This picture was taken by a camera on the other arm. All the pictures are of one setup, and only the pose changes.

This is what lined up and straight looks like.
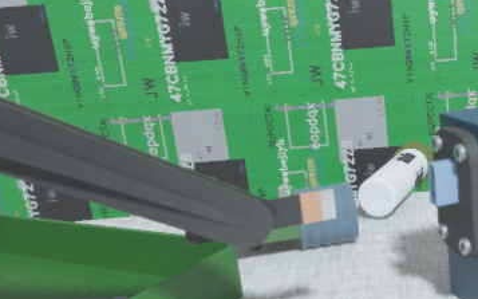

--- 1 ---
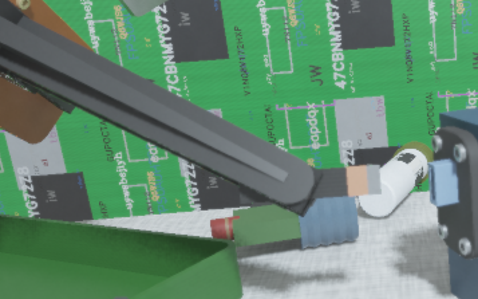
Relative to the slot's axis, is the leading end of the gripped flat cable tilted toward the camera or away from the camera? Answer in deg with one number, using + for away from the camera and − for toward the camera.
-20
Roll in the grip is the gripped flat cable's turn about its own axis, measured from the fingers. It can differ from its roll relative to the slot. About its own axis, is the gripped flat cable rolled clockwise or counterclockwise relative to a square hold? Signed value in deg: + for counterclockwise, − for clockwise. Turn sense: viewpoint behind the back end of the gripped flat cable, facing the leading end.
-20
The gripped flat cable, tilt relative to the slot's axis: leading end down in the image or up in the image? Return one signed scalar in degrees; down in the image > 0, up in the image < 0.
6
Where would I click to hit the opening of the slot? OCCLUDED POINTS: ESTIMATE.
(432, 184)

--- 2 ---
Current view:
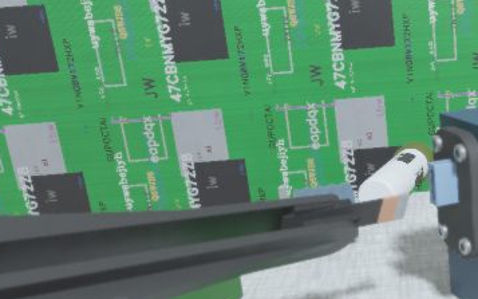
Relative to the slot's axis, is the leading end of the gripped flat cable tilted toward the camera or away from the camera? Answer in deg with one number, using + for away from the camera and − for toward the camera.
18
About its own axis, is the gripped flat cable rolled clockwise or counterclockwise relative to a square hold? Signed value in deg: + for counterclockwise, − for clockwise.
20
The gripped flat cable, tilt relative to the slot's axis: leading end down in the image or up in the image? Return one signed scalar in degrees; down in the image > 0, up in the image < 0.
0
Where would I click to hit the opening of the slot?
(432, 184)

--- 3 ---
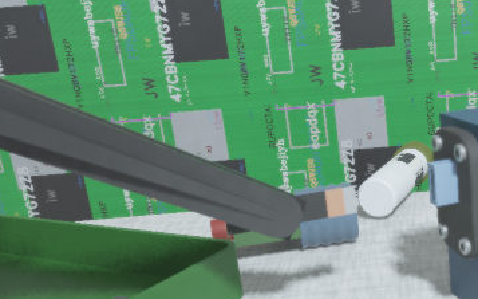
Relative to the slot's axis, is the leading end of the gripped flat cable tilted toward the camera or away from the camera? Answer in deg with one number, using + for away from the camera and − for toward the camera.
0
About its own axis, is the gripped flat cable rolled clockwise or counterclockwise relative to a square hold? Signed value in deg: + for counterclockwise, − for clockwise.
6
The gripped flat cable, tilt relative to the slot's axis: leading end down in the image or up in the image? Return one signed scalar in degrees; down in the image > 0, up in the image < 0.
1
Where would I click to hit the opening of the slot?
(432, 184)
